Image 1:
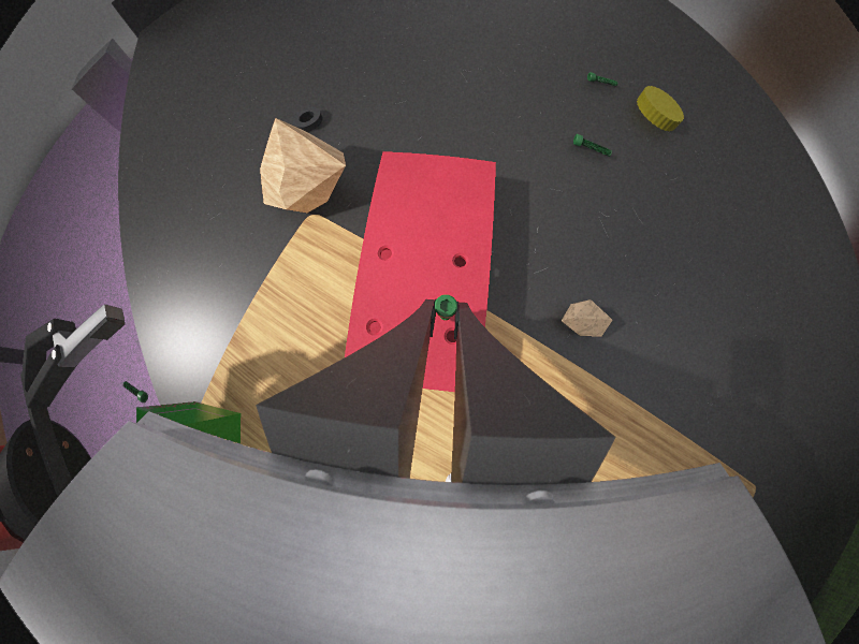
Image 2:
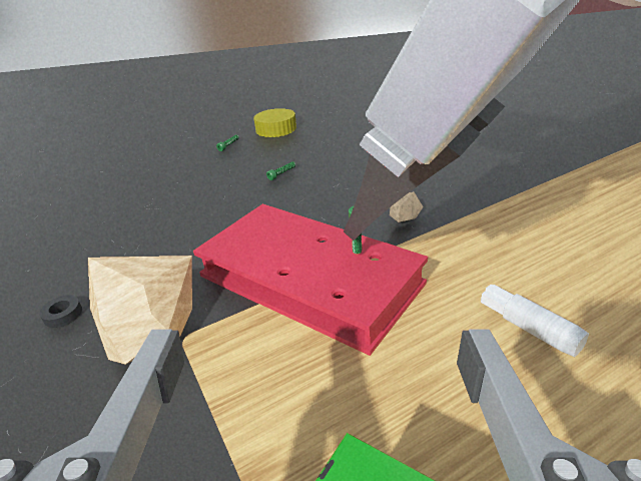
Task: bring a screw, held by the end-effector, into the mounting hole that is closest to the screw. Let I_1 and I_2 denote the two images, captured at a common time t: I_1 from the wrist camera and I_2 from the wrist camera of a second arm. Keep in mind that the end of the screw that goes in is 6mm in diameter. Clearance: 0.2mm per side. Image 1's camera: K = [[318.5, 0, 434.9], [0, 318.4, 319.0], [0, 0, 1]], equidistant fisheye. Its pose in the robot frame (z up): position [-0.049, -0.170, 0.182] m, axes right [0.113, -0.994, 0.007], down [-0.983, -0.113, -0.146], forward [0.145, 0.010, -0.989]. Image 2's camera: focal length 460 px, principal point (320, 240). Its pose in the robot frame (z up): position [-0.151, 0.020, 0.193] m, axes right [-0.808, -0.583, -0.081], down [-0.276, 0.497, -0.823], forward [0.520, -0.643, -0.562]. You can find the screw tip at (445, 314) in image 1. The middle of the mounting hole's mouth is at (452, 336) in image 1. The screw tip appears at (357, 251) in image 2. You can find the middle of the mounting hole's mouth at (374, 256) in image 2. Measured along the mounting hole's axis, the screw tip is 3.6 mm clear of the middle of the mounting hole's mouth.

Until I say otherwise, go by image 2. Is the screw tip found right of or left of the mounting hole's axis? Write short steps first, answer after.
Lower end at (357, 251), mounting hole at (374, 256)
Gap along the axis ≈ 3.6 mm
Pushed straight in, it lands at (357, 255)
Its miss has a component of 17.6 px left
Scale that way ≈ 1.61 px/mm
Offset = 17.6 / 1.61 = 10.9 mm
=> left

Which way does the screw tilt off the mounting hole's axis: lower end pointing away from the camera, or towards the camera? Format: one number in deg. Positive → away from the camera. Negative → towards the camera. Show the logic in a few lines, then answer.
If it were straight, the screw would be seen about 54° from end-on
It's seen about 52° from end-on
Its back end leans 54 - 52 = 2° towards the camera, so its lower end points away from the camera
=> +2
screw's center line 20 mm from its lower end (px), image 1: (445, 309)
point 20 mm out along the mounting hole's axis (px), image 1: (455, 331)
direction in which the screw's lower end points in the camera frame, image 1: [0.02, 0.11, 0.99]
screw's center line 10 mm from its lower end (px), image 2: (356, 238)
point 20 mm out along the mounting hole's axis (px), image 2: (374, 229)
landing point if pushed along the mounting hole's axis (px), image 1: (445, 315)
